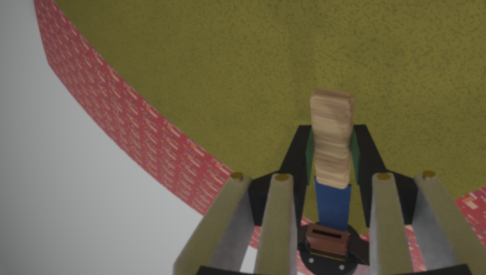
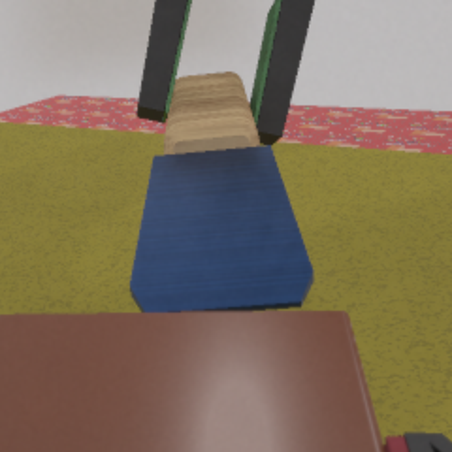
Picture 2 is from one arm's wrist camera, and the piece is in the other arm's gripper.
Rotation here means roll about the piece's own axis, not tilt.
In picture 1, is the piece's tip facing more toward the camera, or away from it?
away

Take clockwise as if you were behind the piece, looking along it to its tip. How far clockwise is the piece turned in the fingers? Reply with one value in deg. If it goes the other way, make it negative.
18

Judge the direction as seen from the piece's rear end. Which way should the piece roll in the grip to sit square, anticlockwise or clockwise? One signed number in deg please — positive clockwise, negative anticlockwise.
-18

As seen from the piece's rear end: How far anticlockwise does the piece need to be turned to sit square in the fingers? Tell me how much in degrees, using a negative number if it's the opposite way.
18
